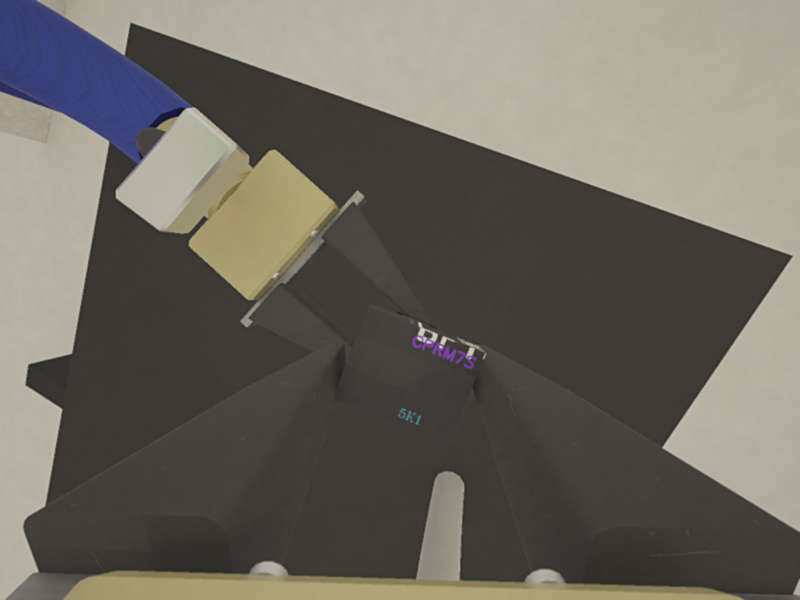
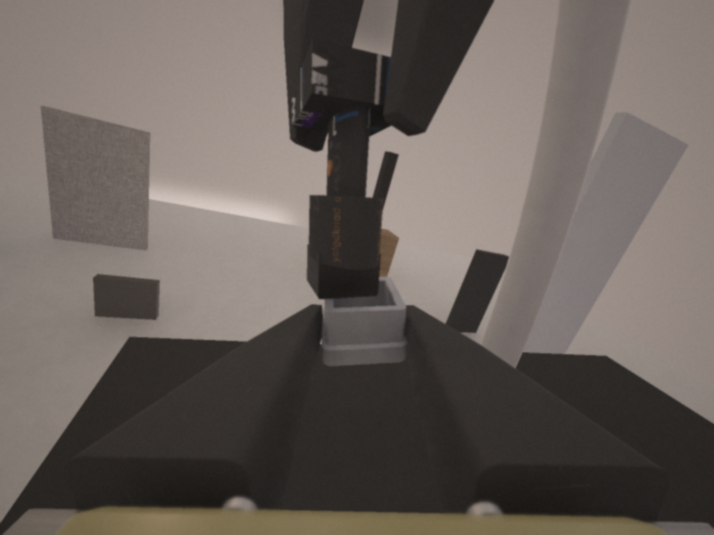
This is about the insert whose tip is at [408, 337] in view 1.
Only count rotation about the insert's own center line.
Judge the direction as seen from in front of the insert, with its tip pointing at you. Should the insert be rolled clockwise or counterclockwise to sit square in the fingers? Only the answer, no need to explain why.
Clockwise

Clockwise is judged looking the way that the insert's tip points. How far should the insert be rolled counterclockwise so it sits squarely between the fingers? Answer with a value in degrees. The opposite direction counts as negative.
21

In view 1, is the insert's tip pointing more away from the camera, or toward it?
Away
